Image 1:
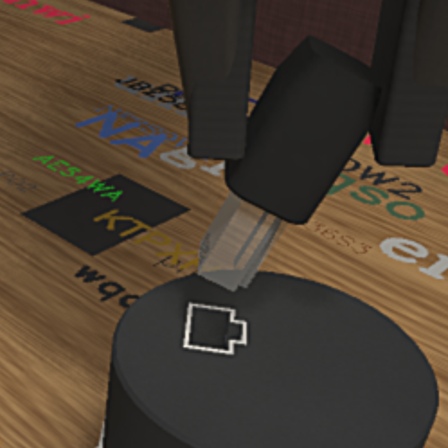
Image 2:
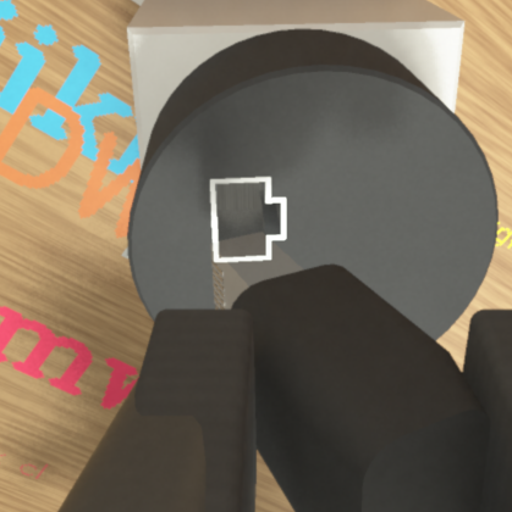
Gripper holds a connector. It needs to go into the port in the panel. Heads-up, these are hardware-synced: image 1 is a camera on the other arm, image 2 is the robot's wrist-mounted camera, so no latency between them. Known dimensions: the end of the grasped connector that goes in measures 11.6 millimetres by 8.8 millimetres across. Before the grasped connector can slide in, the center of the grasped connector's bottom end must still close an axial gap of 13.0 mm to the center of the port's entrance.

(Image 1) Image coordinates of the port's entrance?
(210, 327)
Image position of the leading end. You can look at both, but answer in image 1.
(215, 267)
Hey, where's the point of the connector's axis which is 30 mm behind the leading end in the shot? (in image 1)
(316, 106)
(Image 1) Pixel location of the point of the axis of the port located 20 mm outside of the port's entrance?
(228, 227)
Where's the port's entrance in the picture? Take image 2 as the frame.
(241, 220)
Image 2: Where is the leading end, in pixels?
(238, 279)
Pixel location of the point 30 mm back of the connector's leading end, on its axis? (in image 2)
(373, 434)
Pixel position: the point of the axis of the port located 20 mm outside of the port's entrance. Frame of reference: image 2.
(247, 305)
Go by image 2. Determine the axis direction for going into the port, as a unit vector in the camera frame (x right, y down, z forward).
[-0.09, -0.39, 0.91]
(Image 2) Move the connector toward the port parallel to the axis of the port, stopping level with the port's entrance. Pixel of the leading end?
(235, 227)
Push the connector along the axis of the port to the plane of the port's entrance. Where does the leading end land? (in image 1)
(204, 330)
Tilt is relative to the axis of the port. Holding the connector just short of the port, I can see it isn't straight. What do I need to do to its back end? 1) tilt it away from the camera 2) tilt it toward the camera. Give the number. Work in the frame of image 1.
2
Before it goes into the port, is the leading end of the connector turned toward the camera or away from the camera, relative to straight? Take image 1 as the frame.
toward
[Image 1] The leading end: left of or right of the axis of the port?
left
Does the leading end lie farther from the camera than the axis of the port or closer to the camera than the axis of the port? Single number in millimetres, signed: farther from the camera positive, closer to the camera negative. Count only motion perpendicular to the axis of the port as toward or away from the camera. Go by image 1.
-1.2
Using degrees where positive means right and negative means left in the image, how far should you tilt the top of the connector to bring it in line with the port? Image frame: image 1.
-20.1°
